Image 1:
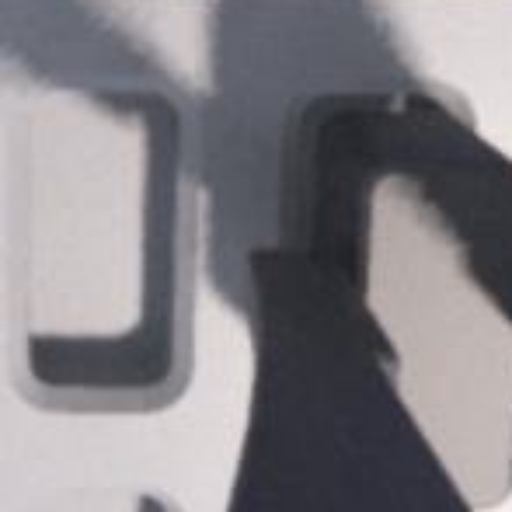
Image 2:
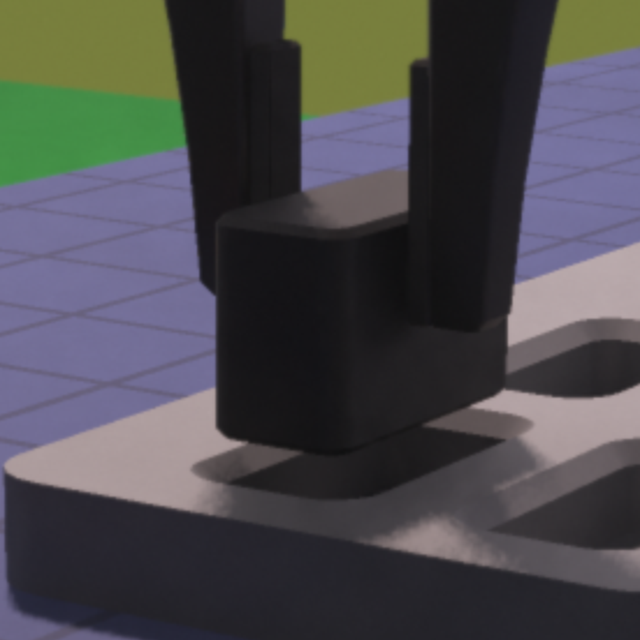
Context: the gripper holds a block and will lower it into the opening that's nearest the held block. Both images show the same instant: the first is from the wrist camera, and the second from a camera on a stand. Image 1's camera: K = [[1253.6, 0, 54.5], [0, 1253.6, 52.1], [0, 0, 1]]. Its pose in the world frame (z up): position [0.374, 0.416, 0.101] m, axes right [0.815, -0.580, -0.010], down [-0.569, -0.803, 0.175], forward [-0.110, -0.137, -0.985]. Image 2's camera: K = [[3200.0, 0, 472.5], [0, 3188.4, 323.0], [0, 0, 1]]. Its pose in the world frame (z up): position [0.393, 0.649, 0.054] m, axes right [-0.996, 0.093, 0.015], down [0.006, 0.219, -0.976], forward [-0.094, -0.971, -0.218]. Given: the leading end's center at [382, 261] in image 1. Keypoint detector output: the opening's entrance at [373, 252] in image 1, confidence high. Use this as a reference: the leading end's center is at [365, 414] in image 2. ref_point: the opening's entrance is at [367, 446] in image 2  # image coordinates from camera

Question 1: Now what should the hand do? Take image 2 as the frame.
It's lined up and straight, so slide it straight in.
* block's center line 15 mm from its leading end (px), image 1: [424, 319]
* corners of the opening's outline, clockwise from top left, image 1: [303, 97], [459, 98], [439, 400], [290, 398]
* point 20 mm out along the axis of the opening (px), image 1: [428, 329]
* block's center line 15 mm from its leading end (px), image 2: [366, 254]
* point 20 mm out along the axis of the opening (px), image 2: [369, 233]
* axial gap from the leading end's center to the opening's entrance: 3.0 mm
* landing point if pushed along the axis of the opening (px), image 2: [365, 446]
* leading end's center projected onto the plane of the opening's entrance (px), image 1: [375, 251]
